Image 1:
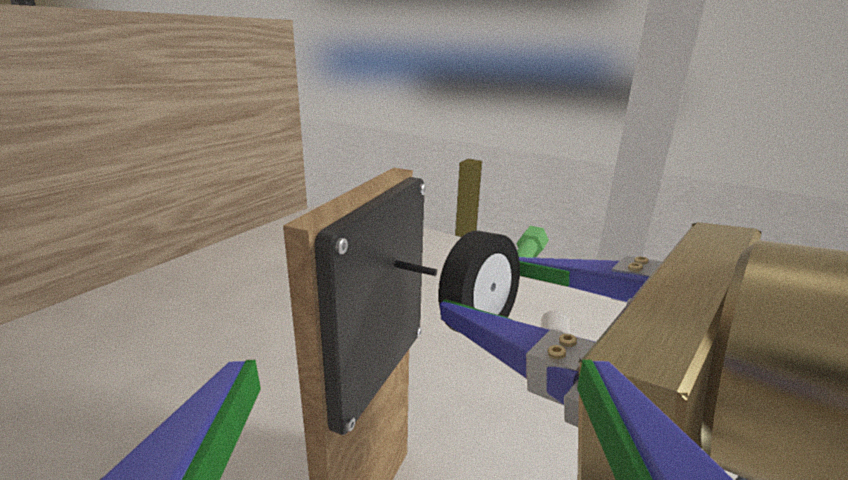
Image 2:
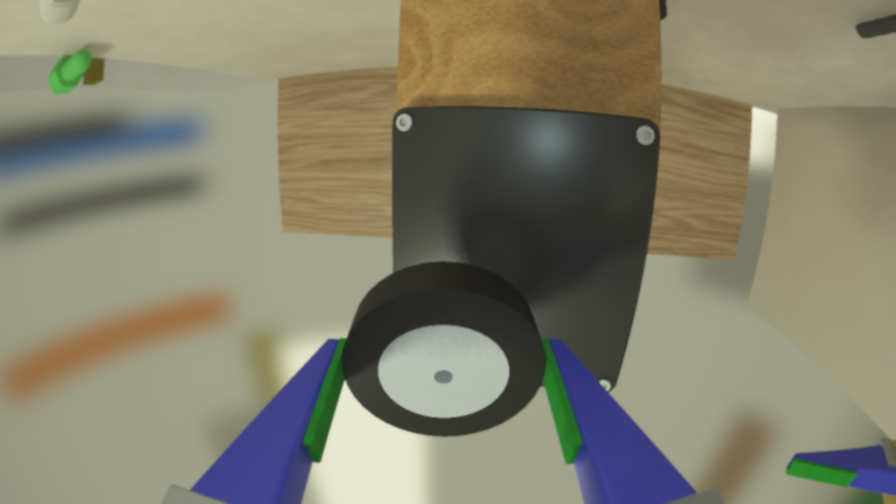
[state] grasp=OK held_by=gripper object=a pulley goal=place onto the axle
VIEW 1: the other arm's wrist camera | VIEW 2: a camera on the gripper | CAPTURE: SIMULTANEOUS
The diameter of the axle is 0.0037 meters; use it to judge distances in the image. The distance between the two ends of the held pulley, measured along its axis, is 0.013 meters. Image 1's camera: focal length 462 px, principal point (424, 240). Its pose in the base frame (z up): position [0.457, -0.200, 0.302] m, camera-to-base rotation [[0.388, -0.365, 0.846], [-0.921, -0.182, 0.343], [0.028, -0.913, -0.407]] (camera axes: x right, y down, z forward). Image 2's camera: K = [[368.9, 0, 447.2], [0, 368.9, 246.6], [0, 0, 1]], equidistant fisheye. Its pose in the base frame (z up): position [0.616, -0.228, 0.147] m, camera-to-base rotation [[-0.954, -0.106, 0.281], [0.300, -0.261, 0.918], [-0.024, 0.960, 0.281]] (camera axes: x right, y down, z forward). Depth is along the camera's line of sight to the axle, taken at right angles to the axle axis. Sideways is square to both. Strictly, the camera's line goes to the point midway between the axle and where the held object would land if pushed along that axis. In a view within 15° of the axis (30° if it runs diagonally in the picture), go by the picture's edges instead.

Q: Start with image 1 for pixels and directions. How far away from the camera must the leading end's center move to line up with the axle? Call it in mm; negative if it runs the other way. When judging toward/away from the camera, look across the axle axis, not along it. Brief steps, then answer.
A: Image 1: leading end at (469, 281), axle at (436, 272)
Image 2: leading end at (444, 341), axle at (469, 324)
Let g be the gap along the axis, d the offset away from image 1's camera, and s the offset downward in image 1
s ≈ 0.5 mm
In image 1 it looks 15.9 mm out along the axis: 0.95 g + 0.31 d = 15.9
In image 2 it looks -3.5 mm across the axis (right is positive): -0.99 d + 0.12 s = -3.5
Solving: g = 15.6 mm, d = 3.6 mm
So: -3.6
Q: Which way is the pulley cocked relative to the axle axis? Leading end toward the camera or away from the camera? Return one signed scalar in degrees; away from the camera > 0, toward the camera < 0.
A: 19
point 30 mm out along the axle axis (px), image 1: (498, 286)
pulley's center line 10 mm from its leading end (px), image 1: (487, 285)
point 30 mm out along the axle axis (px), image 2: (436, 382)
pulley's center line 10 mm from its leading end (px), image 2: (443, 367)
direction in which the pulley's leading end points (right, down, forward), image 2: [0.00, -0.42, 0.91]
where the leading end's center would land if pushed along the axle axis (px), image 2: (460, 316)
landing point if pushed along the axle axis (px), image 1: (438, 274)
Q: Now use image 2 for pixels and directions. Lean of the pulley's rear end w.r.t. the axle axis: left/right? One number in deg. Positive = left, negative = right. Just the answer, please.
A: -19
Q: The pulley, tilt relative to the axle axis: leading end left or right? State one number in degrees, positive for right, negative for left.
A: -19
